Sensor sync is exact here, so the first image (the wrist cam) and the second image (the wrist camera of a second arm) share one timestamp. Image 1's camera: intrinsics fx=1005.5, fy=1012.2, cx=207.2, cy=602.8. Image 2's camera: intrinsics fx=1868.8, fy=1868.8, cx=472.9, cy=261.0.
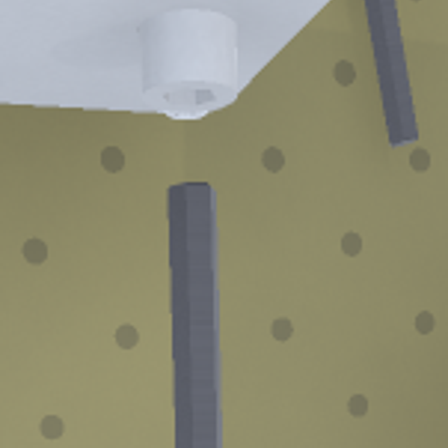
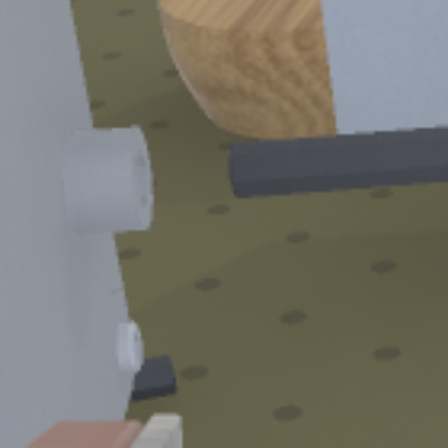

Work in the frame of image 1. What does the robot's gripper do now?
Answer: It's lined up and straight, so push it straight in.
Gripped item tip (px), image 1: [192, 186]
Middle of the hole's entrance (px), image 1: [189, 97]
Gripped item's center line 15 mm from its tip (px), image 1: [196, 336]
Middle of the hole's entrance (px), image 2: [142, 178]
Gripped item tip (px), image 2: [232, 171]
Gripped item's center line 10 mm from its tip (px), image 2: [336, 162]
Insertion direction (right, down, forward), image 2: [-1.00, 0.08, 0.02]
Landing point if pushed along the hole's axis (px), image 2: [142, 178]
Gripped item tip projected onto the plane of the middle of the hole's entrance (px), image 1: [189, 97]
